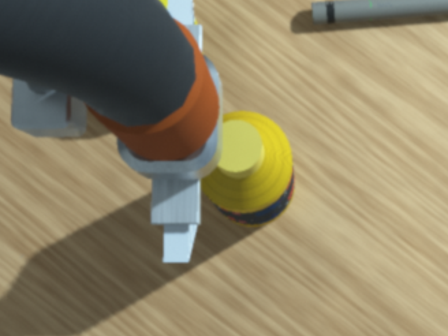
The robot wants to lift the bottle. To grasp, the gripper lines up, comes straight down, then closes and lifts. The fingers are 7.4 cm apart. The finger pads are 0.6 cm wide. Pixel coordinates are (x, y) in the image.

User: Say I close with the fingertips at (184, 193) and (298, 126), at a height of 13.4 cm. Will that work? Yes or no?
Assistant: Yes
